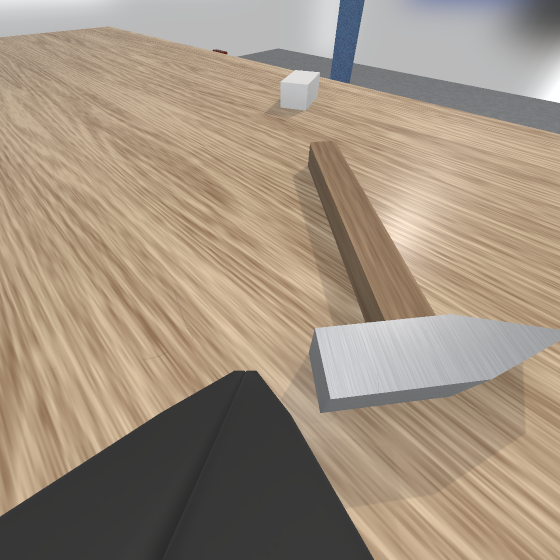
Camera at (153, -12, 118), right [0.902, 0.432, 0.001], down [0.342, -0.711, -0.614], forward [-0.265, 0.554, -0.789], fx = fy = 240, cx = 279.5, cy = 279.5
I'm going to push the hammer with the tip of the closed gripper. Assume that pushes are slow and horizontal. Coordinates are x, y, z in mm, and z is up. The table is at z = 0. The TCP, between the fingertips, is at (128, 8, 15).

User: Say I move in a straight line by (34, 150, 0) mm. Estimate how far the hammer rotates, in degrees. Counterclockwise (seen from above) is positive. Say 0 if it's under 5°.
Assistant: -36
